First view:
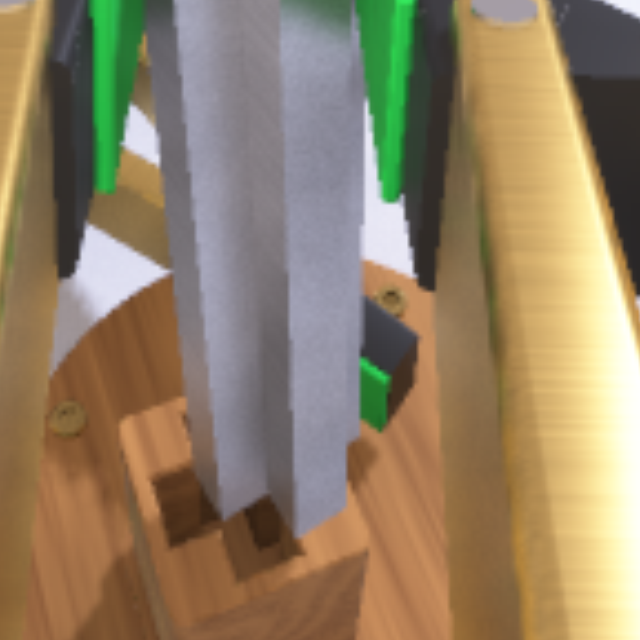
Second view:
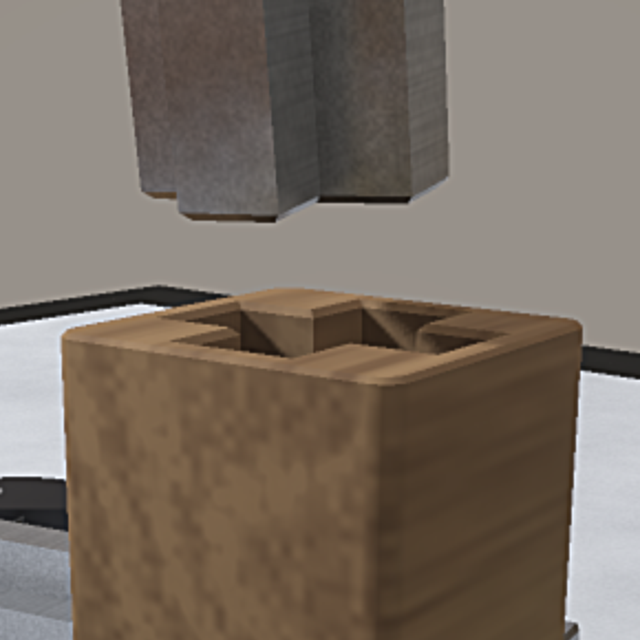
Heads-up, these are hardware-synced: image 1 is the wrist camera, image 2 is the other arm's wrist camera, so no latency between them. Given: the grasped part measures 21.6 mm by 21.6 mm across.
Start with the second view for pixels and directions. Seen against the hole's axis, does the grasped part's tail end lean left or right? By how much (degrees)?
4° left
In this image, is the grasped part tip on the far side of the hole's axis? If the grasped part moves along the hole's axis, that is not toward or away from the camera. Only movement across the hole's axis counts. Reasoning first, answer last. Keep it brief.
The second view: tip at [294, 193], hole at [329, 325]
The first view: tip at [277, 456], hole at [239, 481]
Let g be the gap along the axis, d the offset away from the second view's camera, and s the offset to the right in the second view
s ≈ -2.6 mm
In the second view it looks 9.7 mm out along the axis: 0.99 g + 0.17 d = 9.7
In the first view it looks 5.2 mm across the axis (right is positive): 0.81 d - 0.59 s = 5.2
Solving: g = 9.0 mm, d = 4.5 mm
Final answer: Yes
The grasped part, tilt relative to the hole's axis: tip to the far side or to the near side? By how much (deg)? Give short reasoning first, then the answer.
If it were straight, the grasped part would be seen about 85° from end-on
It's seen about 80° from end-on
Its tail end leans 85 - 80 = 5° to the near side, so its tip points to the far side
Final answer: 5° to the far side
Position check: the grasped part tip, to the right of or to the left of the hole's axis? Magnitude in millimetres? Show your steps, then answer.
Tip at [294, 193], hole at [329, 325]
Gap along the axis ≈ 9.0 mm
Pushed straight in, it lands at [294, 314]
Its miss has a component of 35.5 px left
Scale that way ≈ 13.44 px/mm
Offset = 35.5 / 13.44 = 2.6 mm
Final answer: 2.6 mm left
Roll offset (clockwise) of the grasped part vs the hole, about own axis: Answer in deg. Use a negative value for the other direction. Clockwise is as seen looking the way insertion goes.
-10
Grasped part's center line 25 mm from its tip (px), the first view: [272, 346]
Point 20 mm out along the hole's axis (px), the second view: [333, 37]
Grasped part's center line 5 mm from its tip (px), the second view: [289, 123]
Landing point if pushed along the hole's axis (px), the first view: [276, 485]
